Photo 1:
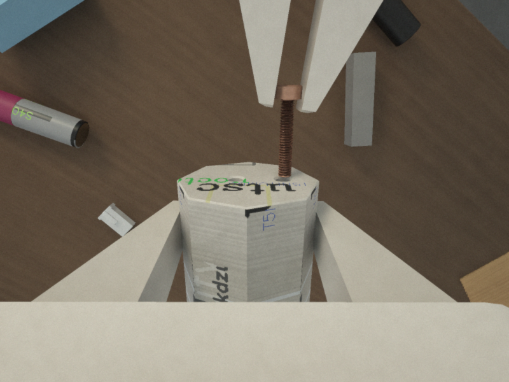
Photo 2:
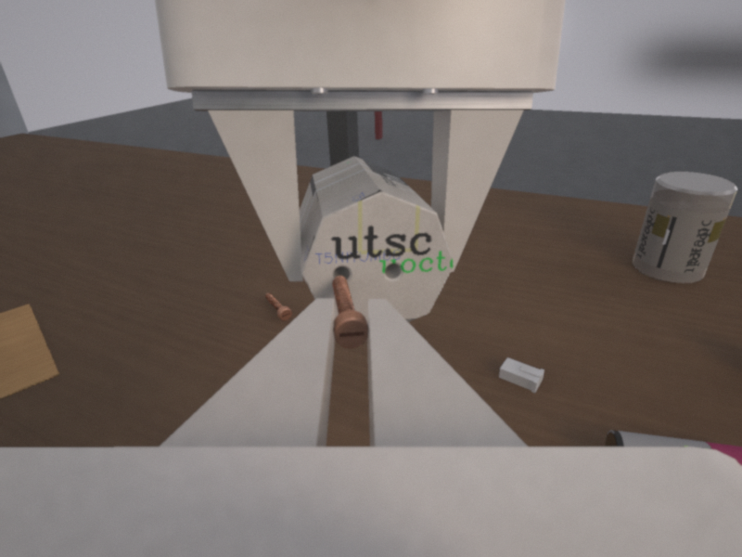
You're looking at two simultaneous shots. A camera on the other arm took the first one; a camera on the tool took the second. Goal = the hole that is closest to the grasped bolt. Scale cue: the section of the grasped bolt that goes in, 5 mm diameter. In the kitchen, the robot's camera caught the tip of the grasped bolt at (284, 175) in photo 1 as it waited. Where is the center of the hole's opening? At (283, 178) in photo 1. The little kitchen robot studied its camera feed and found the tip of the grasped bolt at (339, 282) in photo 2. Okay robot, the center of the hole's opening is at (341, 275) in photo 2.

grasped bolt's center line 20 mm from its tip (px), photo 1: (286, 120)
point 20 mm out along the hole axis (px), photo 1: (285, 122)
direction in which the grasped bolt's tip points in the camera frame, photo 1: [-0.01, 0.94, 0.33]
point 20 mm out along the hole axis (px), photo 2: (349, 303)
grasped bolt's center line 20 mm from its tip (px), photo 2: (346, 312)
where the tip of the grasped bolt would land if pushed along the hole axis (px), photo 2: (339, 281)
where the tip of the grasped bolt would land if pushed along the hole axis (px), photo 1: (284, 176)

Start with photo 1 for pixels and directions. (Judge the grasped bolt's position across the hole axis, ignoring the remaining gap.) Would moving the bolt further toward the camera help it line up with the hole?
Yes

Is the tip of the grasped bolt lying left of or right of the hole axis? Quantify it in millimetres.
0.5 mm right

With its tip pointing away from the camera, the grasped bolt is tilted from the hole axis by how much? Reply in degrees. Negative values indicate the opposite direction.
-0.6
